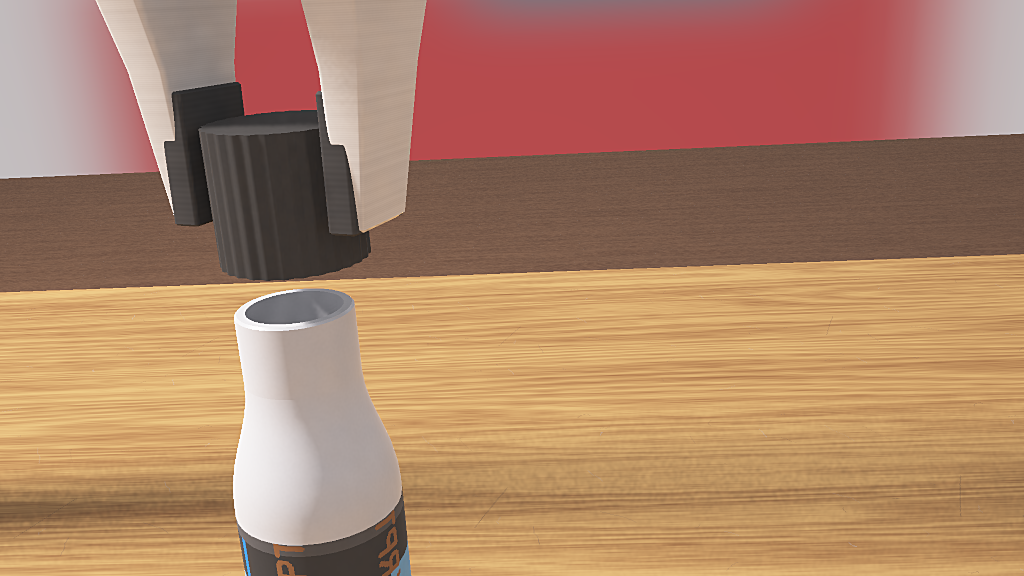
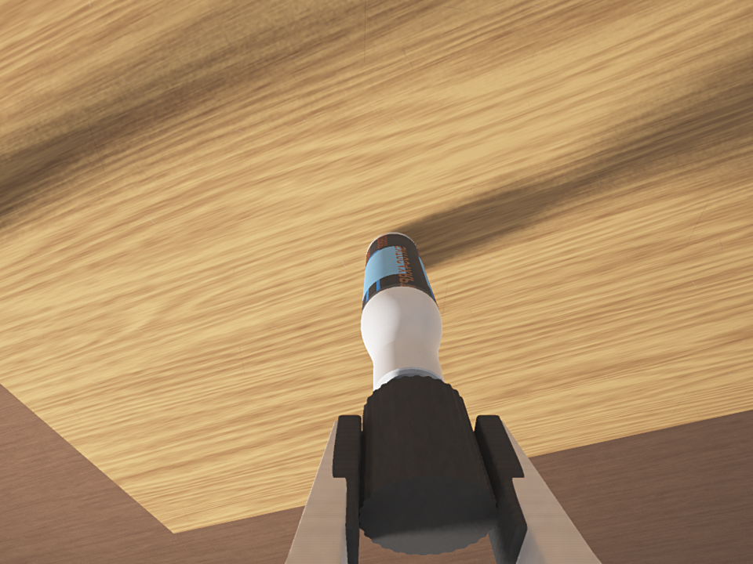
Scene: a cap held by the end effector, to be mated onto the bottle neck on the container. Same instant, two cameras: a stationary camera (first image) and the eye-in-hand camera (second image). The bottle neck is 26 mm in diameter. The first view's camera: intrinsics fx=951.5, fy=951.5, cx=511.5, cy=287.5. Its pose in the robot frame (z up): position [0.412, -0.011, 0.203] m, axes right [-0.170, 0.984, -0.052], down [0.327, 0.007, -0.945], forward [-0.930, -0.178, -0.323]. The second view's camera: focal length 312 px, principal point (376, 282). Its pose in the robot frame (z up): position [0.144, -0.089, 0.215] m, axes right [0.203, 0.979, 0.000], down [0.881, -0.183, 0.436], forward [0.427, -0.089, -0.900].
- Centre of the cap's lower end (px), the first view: (296, 257)
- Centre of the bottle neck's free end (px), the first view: (294, 306)
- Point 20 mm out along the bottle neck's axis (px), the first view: (282, 218)
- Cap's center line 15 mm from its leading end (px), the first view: (288, 190)
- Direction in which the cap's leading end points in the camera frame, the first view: [0.05, 0.95, 0.32]
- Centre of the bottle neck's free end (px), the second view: (410, 396)
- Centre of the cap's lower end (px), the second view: (413, 414)
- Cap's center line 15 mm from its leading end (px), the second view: (419, 459)
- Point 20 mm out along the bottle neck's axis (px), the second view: (416, 448)
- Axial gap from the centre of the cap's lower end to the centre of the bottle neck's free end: 10.4 mm
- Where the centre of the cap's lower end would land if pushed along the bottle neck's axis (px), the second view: (410, 389)
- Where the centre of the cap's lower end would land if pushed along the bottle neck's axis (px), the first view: (302, 302)
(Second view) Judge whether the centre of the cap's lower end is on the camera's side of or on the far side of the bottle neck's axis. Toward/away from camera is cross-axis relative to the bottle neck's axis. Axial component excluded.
Camera's side
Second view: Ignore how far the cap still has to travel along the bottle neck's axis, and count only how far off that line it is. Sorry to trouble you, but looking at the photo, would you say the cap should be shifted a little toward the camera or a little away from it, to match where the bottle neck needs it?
away
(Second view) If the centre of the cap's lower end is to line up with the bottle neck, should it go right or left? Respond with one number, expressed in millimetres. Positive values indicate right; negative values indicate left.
-0.4
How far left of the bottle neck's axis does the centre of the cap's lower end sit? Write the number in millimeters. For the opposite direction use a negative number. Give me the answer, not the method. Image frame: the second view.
-0.4
